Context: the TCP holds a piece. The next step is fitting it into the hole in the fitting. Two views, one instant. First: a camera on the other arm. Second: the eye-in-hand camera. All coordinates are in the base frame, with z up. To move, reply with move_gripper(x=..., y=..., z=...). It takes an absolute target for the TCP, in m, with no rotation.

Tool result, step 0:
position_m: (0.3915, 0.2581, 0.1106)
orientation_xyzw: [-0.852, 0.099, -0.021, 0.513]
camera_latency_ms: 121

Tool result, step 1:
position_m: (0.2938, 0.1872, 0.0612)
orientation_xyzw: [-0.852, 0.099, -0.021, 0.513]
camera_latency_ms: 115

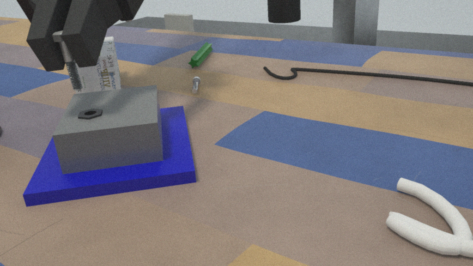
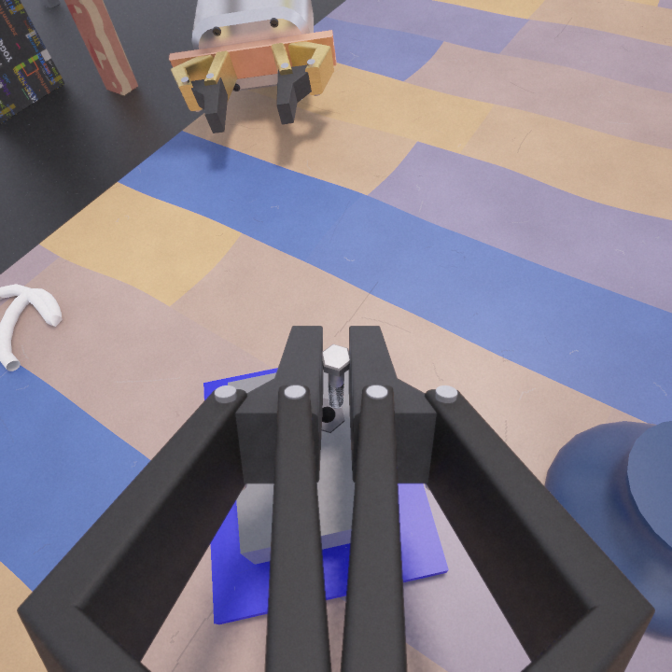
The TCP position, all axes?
(0.2938, 0.1872, 0.0612)
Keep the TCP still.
move_gripper(x=0.2938, y=0.1872, z=0.0612)
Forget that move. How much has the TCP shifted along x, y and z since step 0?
(-0.0977, -0.0709, -0.0494)
